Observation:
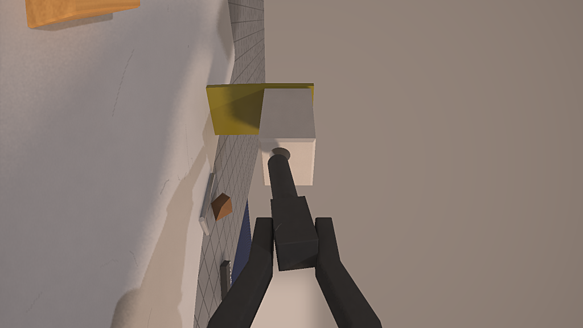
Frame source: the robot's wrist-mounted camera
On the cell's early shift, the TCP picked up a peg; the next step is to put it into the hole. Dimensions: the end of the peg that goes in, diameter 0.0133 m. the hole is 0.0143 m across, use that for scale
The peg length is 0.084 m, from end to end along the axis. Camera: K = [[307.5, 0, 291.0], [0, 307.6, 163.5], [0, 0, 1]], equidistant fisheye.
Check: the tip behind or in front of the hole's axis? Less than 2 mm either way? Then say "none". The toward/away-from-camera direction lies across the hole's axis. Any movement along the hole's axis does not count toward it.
in front
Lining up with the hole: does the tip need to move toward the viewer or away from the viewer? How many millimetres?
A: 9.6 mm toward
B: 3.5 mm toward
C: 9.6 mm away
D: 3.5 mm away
D
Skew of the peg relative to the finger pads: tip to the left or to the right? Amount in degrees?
8 degrees left
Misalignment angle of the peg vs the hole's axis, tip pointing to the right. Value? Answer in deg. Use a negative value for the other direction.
-7
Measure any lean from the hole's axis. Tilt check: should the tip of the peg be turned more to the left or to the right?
right
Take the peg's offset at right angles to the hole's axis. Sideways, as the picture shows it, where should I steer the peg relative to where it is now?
Further right
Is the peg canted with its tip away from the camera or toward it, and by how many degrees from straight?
Tip away from the camera, 17°
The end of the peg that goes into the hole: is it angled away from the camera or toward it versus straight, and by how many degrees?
Away from the camera, 17°
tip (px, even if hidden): (277, 162)
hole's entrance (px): (279, 155)
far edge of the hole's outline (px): (279, 162)
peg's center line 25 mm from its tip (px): (282, 182)
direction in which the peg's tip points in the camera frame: [-0.14, -0.47, 0.87]
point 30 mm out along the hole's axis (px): (278, 189)
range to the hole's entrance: 20.7 cm
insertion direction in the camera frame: [0.00, -0.71, 0.71]
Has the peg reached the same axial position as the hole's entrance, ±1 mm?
no
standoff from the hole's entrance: 10.5 mm
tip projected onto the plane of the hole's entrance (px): (278, 151)
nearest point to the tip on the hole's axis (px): (279, 166)
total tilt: 19 degrees
